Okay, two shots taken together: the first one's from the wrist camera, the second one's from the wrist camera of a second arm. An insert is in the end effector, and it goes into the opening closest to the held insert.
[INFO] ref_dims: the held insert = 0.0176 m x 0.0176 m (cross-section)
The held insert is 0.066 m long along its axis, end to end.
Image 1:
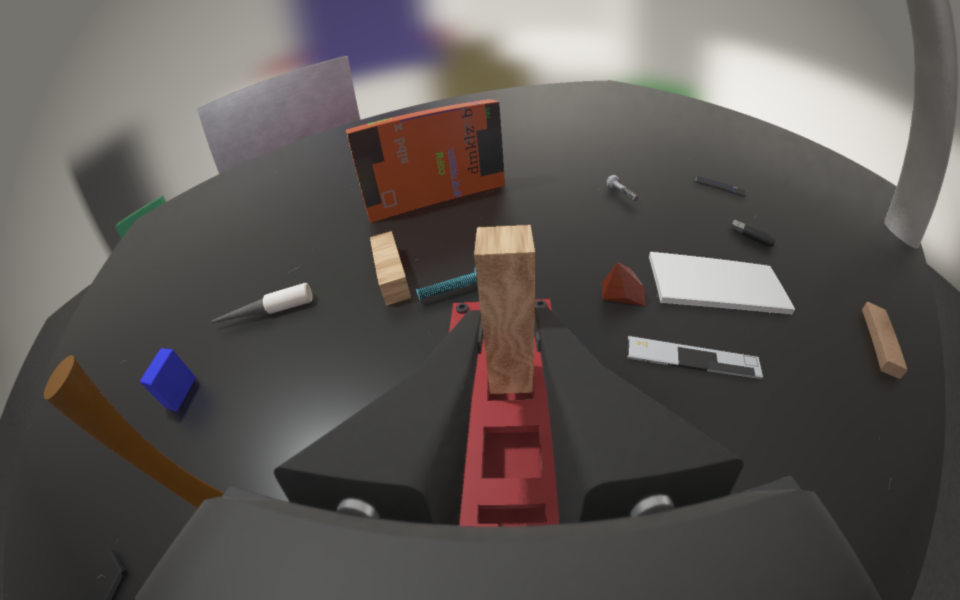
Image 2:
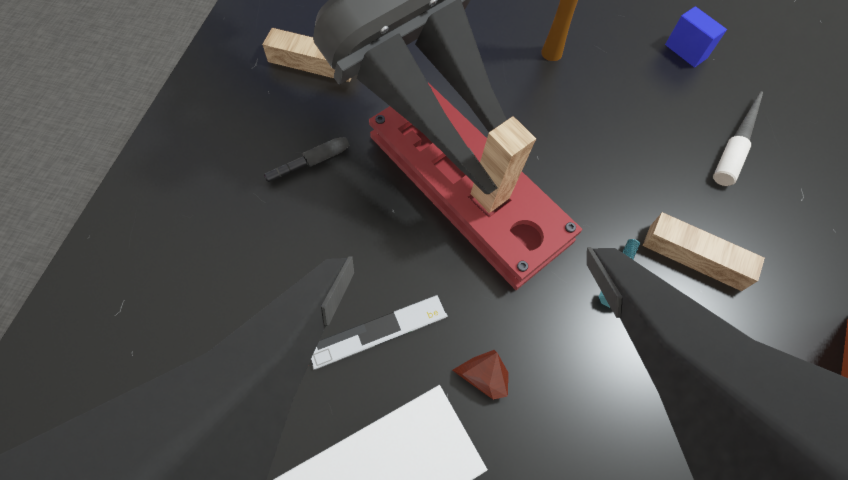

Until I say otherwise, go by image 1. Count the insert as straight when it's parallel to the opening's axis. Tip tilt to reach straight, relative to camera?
3° away from the camera.
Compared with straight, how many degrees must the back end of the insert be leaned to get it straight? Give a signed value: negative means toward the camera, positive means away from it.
-3°
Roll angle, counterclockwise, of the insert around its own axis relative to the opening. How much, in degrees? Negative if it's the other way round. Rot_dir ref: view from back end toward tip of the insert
0
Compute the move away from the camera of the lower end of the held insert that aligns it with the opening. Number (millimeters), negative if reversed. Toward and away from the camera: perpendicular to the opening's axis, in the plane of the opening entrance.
0
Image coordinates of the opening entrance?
(510, 381)
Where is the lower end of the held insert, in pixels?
(511, 376)
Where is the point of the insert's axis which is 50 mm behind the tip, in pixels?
(506, 281)
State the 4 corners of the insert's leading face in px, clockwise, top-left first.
(491, 362), (530, 360), (532, 392), (490, 393)
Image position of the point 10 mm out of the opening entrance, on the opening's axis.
(510, 367)
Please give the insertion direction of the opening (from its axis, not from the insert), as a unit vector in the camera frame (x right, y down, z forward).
[0.09, 0.75, 0.66]
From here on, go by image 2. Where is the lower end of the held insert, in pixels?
(490, 195)
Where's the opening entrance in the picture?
(489, 198)
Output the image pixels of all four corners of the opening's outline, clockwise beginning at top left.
(468, 196), (490, 180), (511, 200), (488, 217)
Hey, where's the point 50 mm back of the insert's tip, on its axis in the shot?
(506, 152)
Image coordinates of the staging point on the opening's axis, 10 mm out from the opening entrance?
(491, 190)
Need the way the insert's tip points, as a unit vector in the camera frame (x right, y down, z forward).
[-0.06, 0.40, 0.92]
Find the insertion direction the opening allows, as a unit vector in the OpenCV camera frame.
[-0.03, 0.43, 0.90]
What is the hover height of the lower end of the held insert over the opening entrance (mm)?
3 mm
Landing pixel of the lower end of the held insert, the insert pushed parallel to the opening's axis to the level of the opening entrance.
(489, 198)
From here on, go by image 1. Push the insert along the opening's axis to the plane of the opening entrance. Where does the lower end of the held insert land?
(511, 381)
